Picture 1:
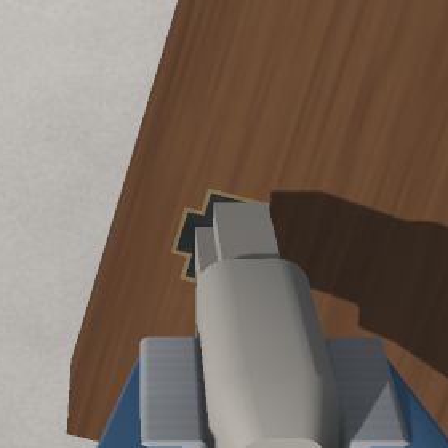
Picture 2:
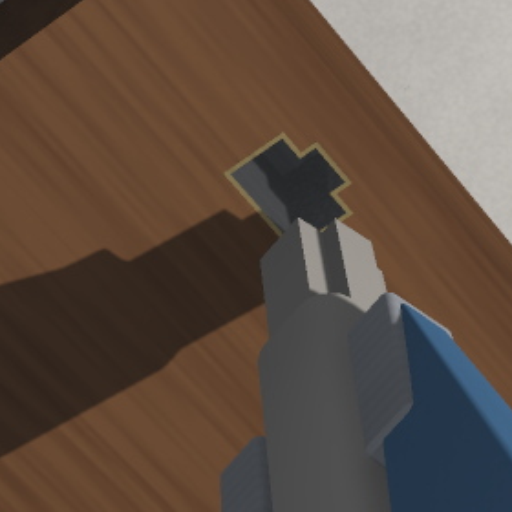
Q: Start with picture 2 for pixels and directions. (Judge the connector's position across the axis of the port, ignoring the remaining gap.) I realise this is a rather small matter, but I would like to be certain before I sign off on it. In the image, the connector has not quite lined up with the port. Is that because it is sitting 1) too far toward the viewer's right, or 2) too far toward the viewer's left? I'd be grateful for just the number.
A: 1

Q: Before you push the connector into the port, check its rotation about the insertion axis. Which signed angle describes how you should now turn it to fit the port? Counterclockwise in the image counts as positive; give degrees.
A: -15°

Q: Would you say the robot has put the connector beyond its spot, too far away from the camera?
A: Yes
